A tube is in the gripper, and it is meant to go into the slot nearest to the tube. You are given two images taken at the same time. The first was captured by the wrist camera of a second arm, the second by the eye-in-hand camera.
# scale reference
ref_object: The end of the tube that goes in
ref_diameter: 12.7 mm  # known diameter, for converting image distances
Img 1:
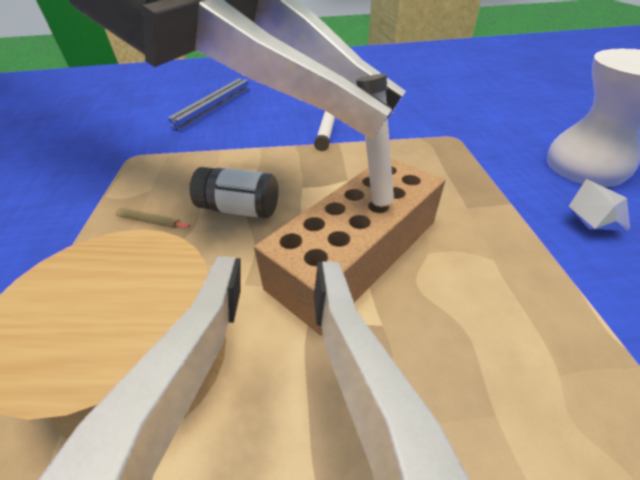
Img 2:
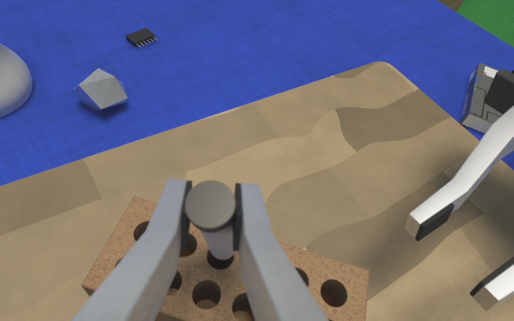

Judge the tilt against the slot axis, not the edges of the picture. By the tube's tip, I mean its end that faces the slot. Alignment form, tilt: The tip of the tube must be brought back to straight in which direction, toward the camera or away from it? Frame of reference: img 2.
The tip must be brought back 14° toward the camera.

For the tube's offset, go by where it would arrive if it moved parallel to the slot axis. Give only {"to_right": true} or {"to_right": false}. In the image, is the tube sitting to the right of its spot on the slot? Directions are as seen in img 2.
{"to_right": true}

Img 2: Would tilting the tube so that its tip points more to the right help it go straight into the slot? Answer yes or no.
no

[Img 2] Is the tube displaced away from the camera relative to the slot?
Yes

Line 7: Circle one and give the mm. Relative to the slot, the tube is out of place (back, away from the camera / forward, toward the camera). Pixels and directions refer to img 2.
Back, away from the camera, 2.8 mm

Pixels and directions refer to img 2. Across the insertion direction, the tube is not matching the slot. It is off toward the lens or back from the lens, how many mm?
Back from the lens, 2.8 mm.
